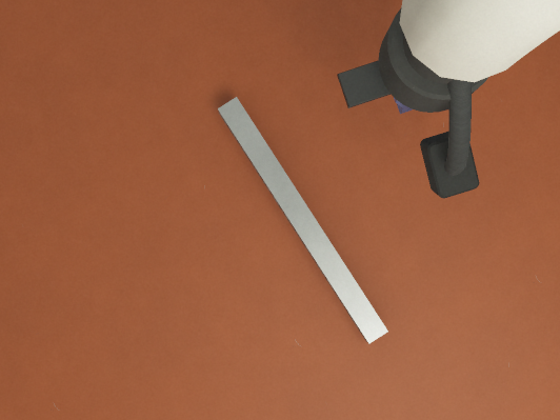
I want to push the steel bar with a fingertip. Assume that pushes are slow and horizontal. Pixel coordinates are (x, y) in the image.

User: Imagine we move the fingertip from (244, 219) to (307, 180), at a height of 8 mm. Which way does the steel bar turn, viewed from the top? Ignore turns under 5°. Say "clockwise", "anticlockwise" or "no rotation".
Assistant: clockwise
